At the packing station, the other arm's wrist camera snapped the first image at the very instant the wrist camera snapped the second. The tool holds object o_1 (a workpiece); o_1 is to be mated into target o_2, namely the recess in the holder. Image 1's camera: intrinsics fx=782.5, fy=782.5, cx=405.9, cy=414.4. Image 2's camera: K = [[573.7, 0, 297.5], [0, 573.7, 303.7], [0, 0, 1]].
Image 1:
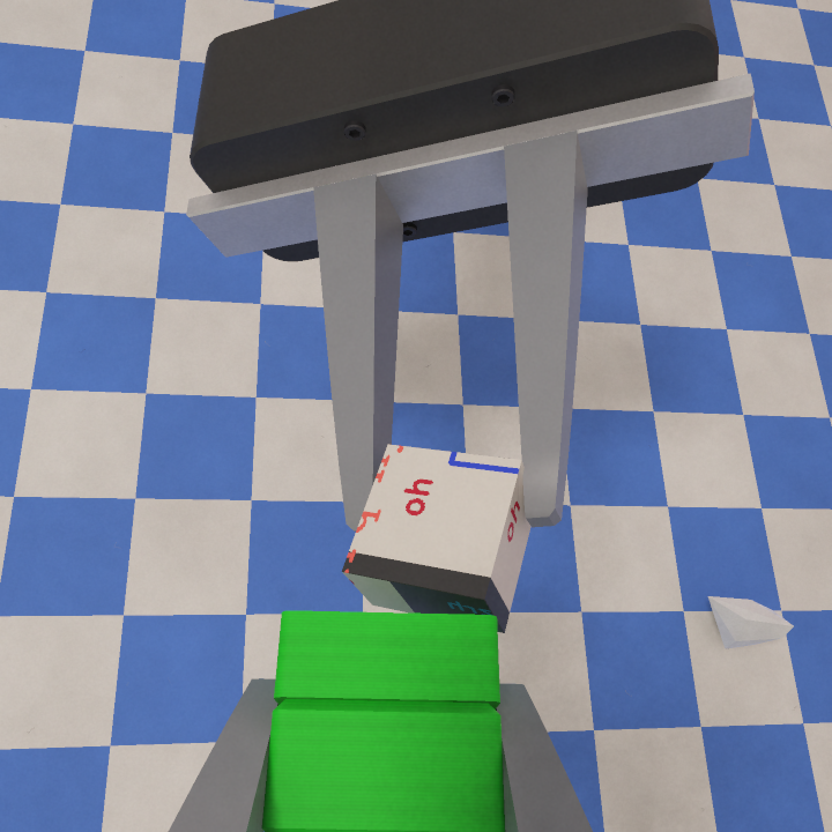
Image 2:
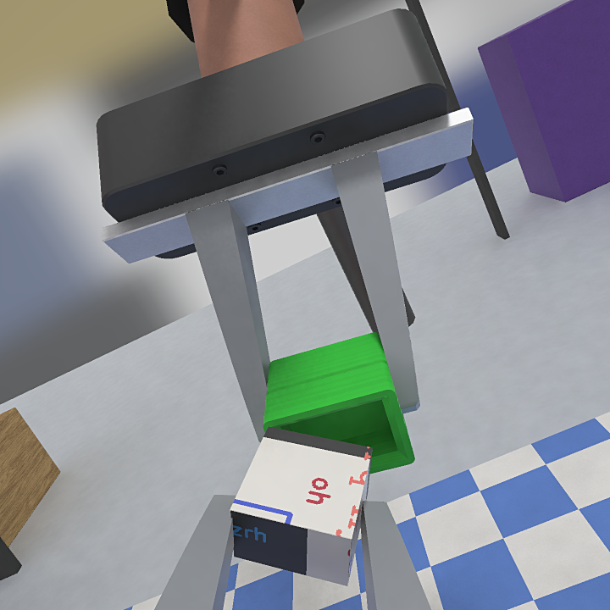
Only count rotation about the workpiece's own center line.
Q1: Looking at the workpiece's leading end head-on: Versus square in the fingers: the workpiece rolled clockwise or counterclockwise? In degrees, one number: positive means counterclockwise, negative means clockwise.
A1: -1
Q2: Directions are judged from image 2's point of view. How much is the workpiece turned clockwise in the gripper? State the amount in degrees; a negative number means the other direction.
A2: -1
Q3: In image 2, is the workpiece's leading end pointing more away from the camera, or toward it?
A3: Away
